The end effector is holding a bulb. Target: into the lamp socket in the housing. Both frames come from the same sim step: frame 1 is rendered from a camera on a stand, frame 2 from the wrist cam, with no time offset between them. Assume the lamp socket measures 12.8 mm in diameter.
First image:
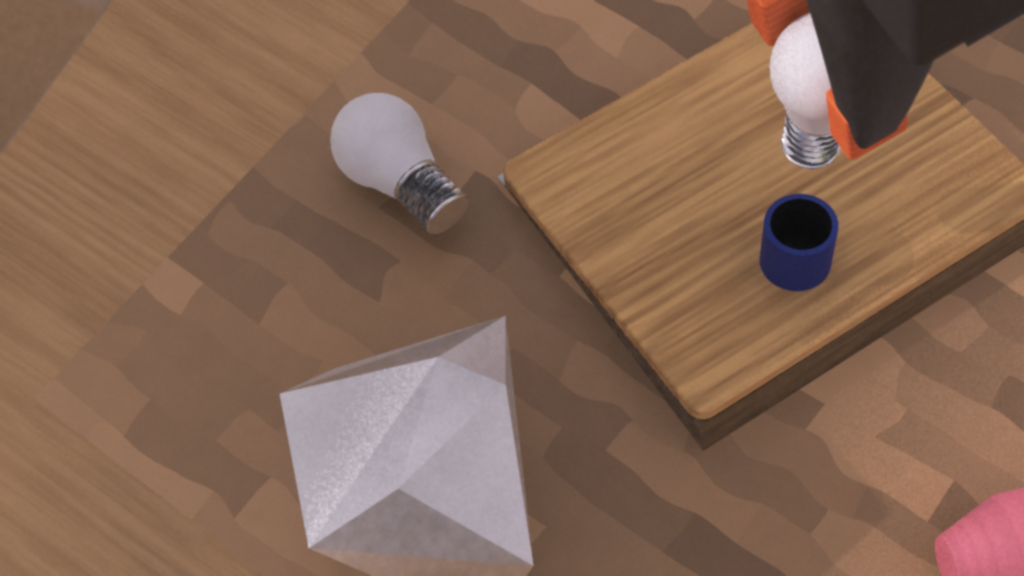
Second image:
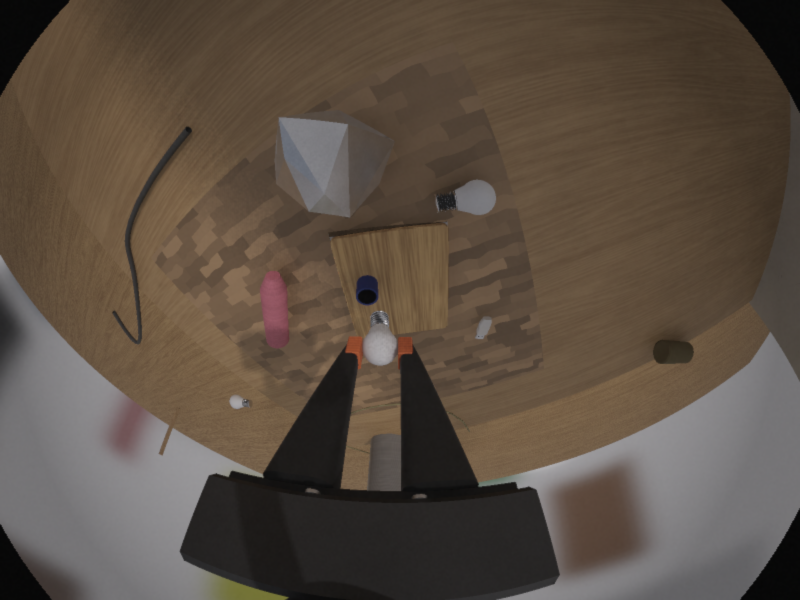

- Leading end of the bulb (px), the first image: [809, 146]
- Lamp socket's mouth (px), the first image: [801, 224]
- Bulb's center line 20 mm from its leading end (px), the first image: [823, 84]
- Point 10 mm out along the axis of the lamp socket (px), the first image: [805, 196]
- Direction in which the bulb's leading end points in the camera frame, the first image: [0.04, 0.52, 0.85]
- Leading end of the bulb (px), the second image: [379, 316]
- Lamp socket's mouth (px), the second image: [367, 296]
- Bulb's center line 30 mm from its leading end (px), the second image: [380, 353]
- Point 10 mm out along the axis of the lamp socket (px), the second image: [367, 306]
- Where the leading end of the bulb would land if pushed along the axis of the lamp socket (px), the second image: [378, 302]
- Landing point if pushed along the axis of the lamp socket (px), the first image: [803, 186]
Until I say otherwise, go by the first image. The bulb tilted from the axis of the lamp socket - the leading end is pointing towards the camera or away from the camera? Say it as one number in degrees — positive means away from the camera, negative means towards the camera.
-1
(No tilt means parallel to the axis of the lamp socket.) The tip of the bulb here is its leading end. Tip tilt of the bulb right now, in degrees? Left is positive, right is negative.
+2°
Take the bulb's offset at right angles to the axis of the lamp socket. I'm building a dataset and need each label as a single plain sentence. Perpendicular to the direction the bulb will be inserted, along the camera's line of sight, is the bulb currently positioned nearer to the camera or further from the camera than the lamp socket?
It is positioned further from the camera.
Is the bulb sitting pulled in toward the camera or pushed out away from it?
Pushed out away from the camera, 9 mm.
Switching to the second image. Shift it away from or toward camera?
Toward
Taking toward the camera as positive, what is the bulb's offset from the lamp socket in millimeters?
-5 mm
